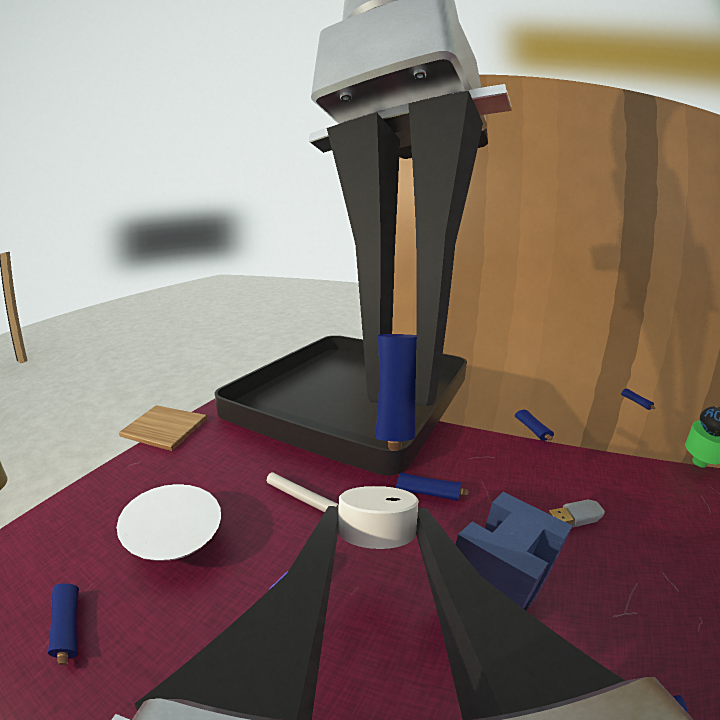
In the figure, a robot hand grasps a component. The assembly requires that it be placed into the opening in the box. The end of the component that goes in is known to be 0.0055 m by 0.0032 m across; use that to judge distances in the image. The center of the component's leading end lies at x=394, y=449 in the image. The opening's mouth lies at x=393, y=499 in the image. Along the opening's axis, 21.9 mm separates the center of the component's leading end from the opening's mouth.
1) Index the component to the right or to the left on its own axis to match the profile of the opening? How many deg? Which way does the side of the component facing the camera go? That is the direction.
Can't tell exactly from this view: probably between 23° left and 11° right. I'd look again from closer, or from another side.
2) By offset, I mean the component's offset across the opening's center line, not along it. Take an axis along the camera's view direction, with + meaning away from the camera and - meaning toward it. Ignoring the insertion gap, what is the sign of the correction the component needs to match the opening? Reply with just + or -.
+
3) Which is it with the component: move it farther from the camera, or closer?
Move it farther from the camera, 3.1 mm.
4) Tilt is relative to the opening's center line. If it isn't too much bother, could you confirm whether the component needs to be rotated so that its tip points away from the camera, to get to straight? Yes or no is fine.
No
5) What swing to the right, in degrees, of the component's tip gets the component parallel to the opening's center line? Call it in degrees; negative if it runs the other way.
0
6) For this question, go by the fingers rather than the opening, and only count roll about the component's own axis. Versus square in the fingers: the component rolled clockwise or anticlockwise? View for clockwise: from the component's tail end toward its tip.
anticlockwise
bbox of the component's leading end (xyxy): [389, 448, 399, 450]
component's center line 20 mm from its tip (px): x=397, y=401
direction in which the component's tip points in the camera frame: [-0.02, 0.98, 0.20]
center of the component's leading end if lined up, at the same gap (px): x=395, y=448
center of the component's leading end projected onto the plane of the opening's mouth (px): x=392, y=501
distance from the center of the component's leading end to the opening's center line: 3.1 mm
